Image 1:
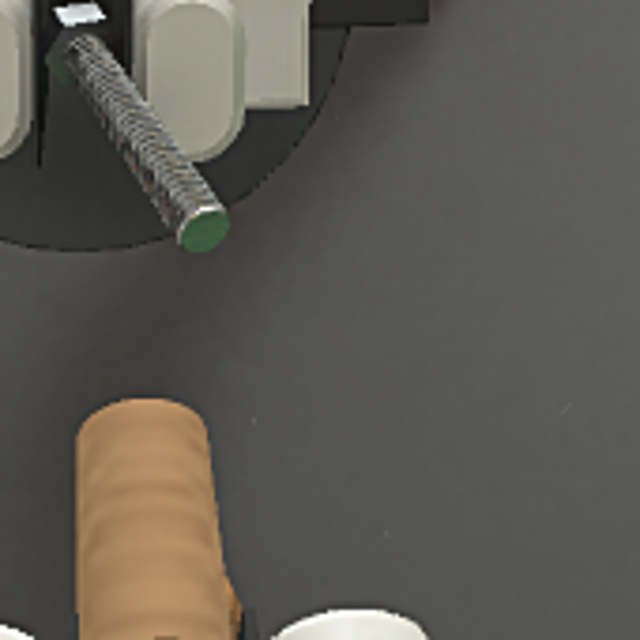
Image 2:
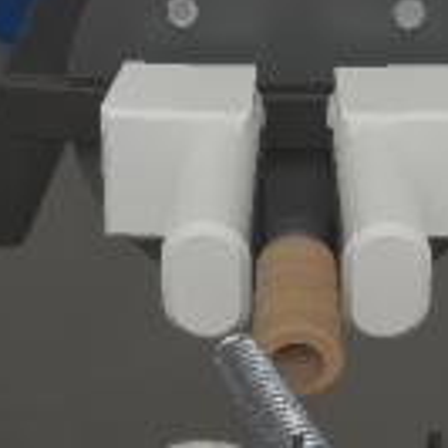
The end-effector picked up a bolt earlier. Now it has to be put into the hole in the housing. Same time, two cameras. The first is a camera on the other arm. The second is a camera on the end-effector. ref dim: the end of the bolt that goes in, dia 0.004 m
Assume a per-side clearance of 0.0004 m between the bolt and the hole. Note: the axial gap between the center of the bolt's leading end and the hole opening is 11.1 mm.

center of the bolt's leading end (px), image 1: x=205, y=232
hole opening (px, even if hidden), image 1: x=142, y=436
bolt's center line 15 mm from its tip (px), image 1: x=126, y=116
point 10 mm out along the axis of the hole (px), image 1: x=135, y=335
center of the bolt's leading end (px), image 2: x=237, y=353
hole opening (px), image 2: x=296, y=364
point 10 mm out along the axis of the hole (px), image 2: x=297, y=429
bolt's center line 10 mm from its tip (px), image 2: x=278, y=421
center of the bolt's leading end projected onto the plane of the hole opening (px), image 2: x=243, y=285
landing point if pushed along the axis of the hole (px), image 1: x=222, y=342
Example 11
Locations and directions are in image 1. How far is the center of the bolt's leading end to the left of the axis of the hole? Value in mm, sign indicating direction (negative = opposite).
-5
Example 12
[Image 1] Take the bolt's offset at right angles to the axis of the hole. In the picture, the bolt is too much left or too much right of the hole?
Too much right
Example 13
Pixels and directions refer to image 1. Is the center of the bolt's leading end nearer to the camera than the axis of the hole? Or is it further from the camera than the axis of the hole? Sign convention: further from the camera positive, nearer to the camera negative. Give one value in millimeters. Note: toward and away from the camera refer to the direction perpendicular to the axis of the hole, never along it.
-8
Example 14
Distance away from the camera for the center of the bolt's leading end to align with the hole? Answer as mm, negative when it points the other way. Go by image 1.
8
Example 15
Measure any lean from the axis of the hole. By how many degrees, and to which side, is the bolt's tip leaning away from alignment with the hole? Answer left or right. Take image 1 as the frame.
18 degrees, right
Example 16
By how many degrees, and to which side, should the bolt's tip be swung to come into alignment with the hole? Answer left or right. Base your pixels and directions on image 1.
18 degrees, left
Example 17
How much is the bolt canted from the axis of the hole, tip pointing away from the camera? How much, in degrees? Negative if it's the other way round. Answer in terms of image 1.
5
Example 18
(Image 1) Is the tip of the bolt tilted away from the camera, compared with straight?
Yes
